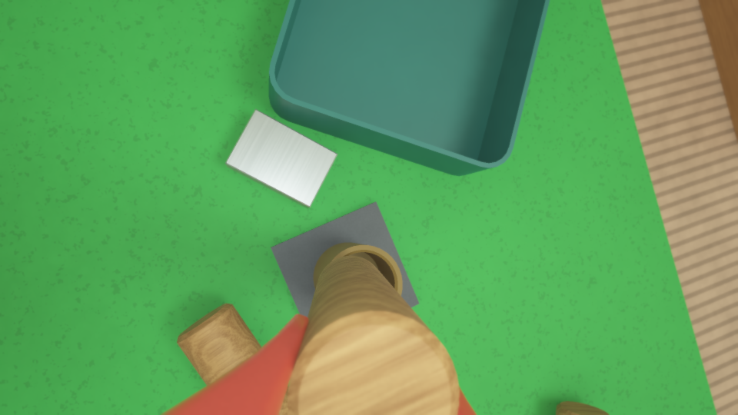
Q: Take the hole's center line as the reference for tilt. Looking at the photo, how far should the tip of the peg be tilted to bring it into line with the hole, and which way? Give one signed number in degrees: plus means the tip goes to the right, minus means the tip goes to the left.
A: -8°
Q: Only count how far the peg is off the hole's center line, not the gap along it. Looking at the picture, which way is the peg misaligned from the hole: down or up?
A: Down
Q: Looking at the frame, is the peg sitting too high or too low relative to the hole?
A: Too low
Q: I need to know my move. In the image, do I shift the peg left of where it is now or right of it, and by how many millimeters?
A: Right of it, 6.5 mm
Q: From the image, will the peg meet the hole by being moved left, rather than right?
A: No
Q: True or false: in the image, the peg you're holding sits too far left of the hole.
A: True
